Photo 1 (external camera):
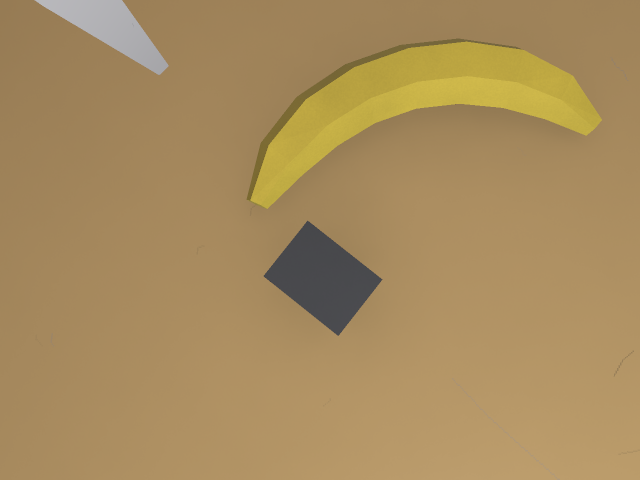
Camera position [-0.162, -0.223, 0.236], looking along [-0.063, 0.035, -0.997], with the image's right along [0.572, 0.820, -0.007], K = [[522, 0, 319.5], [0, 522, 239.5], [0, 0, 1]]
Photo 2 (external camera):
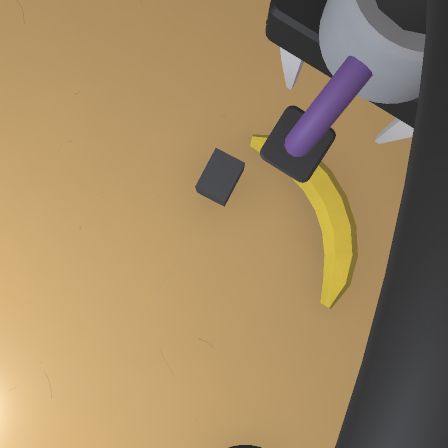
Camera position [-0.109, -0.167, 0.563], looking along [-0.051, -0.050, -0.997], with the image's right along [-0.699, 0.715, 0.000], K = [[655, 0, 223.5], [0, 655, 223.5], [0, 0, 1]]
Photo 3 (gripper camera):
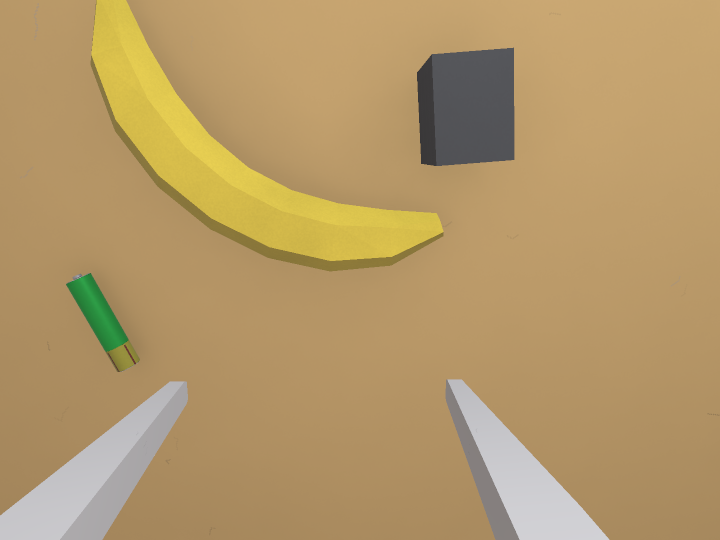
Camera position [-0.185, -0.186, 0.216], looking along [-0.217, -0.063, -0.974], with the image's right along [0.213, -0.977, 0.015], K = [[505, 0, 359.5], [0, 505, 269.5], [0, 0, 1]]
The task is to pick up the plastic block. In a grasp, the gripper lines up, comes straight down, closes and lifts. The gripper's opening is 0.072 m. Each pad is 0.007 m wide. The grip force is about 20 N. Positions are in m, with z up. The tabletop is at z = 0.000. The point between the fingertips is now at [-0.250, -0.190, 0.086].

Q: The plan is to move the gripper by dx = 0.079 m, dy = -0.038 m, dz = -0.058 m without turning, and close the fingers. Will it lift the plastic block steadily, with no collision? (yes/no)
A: yes

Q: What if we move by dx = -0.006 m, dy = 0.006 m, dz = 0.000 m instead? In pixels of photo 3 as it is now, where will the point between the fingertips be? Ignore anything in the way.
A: [292, 403]
